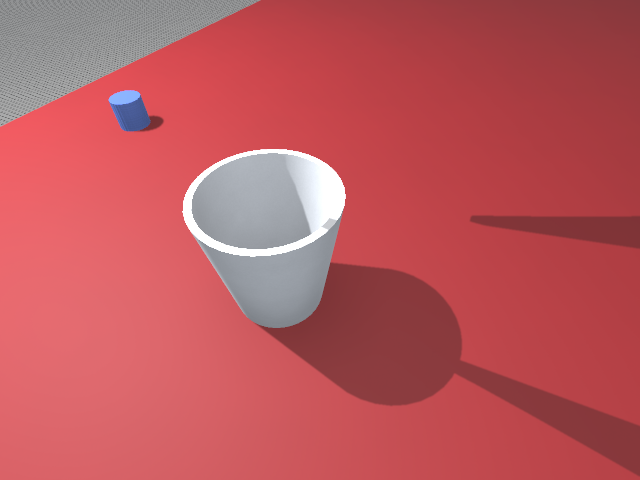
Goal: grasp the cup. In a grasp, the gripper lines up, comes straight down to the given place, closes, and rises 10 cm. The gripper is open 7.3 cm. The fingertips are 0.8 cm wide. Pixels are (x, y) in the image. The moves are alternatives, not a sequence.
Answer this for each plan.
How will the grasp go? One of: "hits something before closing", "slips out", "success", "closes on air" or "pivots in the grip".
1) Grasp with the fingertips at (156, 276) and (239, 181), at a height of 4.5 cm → slips out
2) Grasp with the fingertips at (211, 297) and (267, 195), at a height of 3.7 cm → success
